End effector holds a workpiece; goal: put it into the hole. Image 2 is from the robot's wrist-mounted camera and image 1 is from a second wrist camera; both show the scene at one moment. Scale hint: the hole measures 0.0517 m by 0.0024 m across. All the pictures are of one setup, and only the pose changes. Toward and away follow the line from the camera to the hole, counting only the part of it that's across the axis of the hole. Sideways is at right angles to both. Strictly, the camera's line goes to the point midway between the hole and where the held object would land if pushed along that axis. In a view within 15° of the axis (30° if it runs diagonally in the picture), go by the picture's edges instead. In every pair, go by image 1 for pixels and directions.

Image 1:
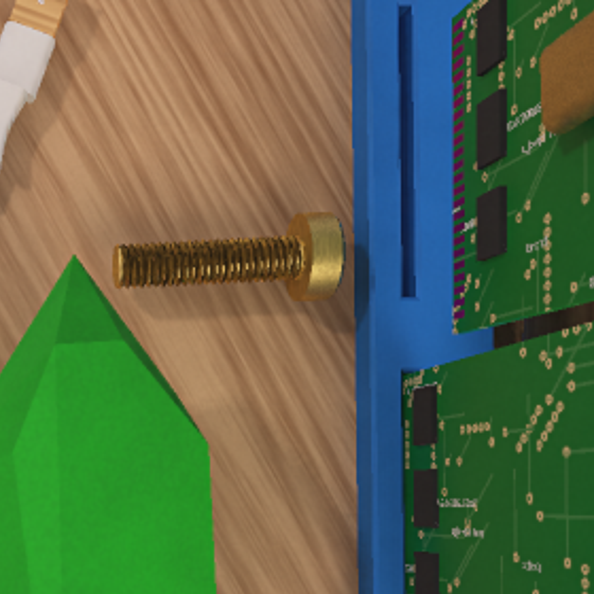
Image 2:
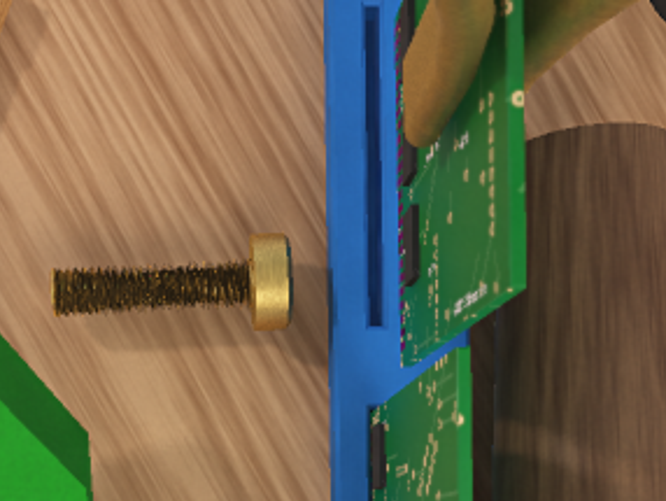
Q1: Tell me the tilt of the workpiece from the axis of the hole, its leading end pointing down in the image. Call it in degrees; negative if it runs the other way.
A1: -2.6
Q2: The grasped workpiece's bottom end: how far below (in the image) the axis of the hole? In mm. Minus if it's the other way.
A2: 9.2
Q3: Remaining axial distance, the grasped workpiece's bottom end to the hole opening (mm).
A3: 12.9 mm

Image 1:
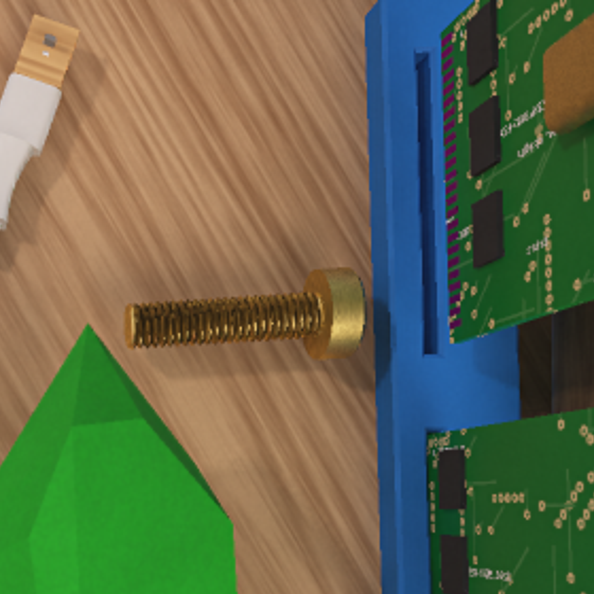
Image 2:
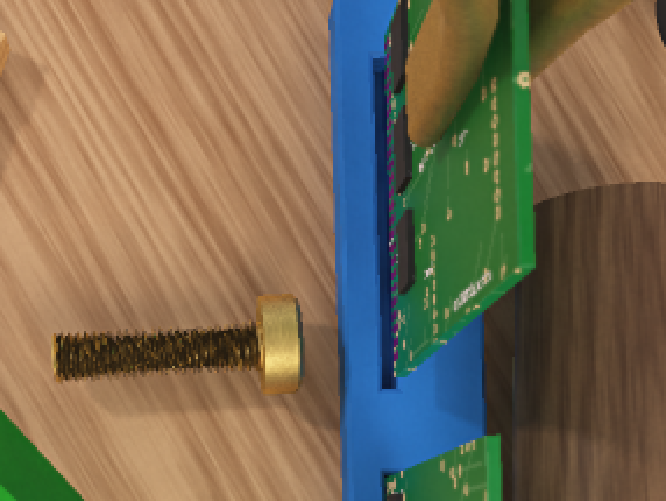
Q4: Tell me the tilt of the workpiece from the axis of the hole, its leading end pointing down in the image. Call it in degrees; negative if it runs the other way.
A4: 0.0
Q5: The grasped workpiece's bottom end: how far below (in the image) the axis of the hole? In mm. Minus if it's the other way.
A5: 0.0
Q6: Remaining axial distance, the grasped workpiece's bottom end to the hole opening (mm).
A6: 6.9 mm

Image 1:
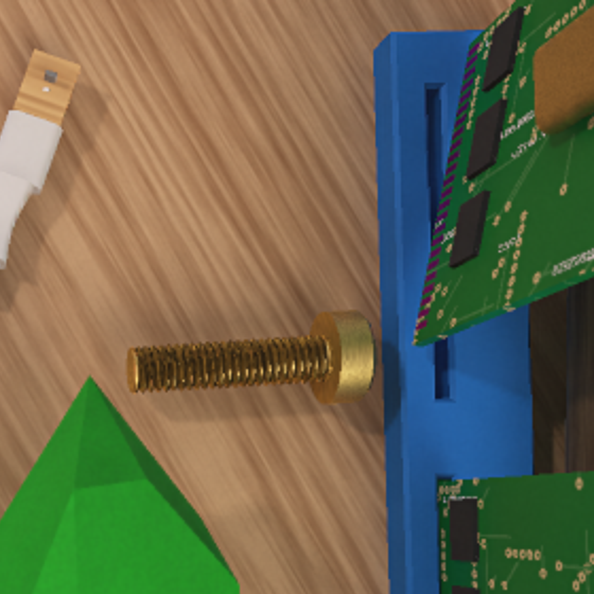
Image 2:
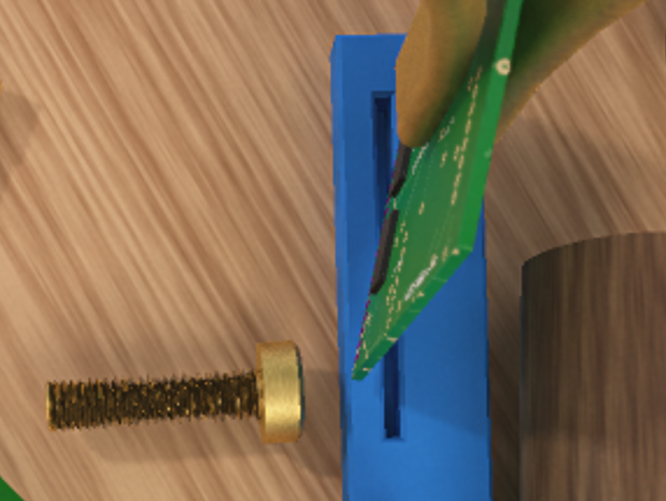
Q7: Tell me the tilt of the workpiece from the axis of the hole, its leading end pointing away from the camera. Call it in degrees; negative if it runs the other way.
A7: -1.4
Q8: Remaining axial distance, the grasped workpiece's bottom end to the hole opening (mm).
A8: 2.5 mm

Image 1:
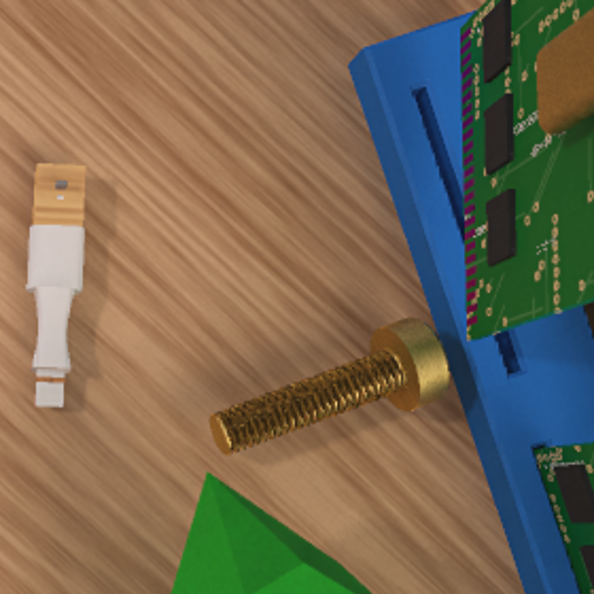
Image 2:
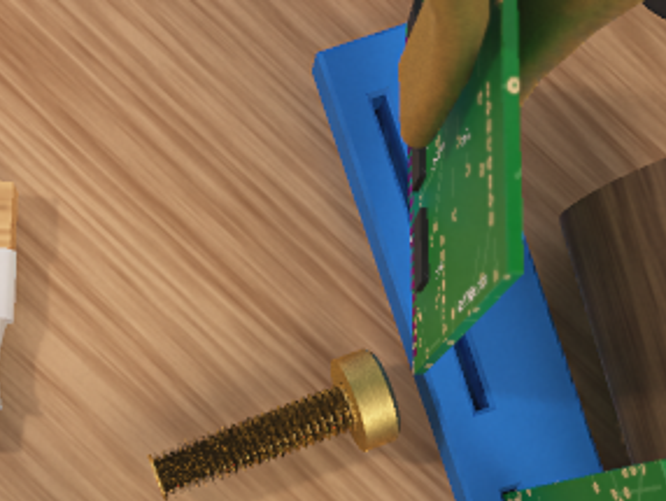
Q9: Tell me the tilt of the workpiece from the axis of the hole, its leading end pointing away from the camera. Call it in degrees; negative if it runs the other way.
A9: 3.7
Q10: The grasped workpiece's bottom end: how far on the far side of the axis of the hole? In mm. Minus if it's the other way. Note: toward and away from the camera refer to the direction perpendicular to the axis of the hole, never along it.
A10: -1.1
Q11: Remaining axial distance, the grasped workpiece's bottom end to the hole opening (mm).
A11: 7.8 mm

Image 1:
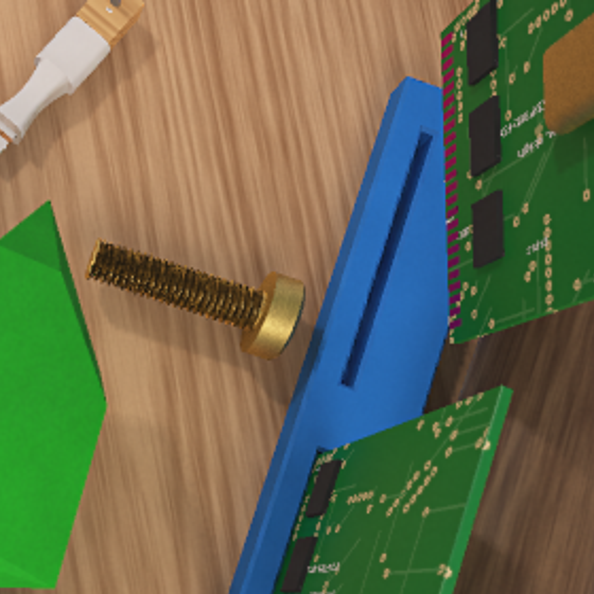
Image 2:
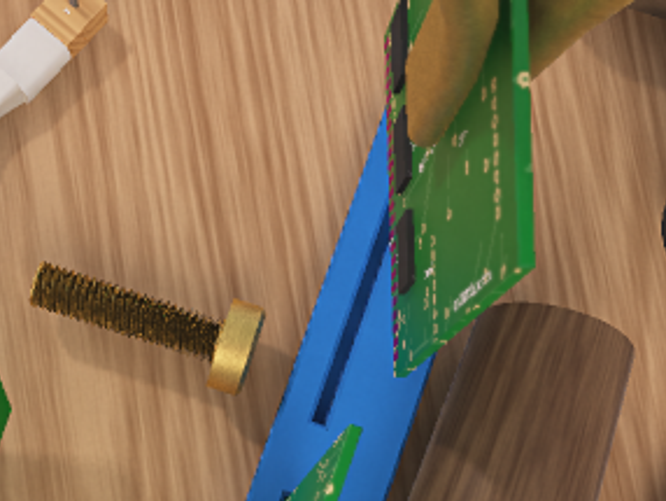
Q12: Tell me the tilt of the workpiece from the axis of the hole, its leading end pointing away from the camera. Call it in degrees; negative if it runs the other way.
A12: 5.1
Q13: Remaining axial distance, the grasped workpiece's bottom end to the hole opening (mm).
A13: 22.2 mm

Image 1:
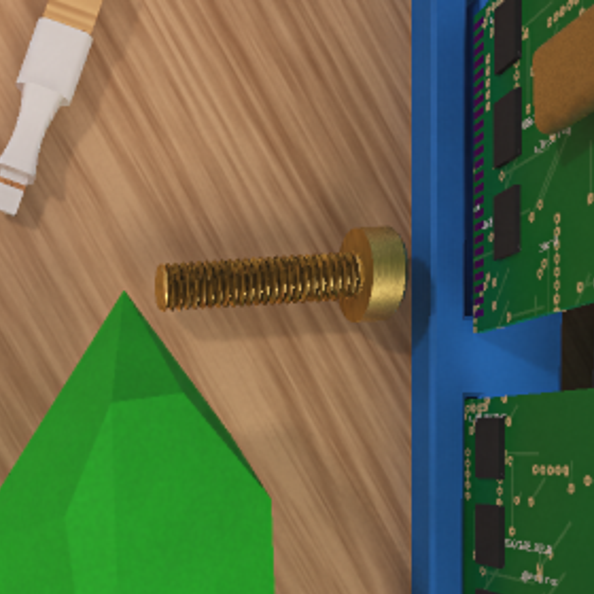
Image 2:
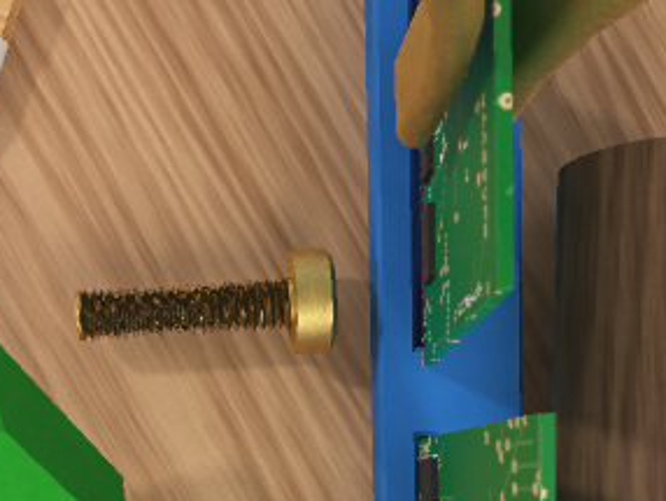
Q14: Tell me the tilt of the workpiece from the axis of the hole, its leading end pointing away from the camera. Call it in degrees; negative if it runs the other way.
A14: 5.0
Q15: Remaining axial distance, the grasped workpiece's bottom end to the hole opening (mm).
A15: 0.4 mm
